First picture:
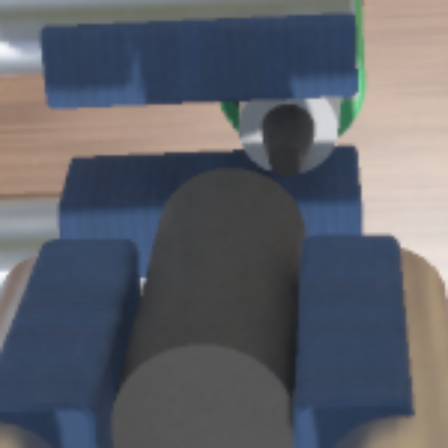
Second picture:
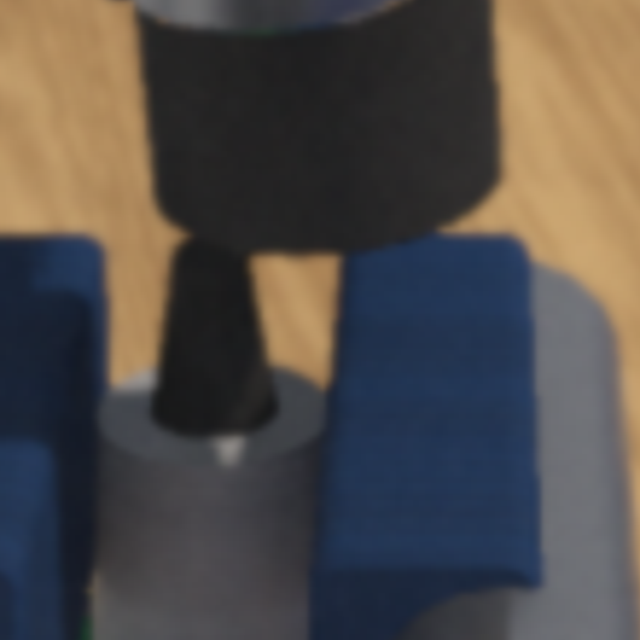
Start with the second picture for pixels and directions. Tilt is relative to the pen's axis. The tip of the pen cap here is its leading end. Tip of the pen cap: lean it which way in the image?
Left
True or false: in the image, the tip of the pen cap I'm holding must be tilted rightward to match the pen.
False
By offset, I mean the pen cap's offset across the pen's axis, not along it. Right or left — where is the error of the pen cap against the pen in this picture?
Right
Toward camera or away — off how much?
7.2 mm toward the camera.
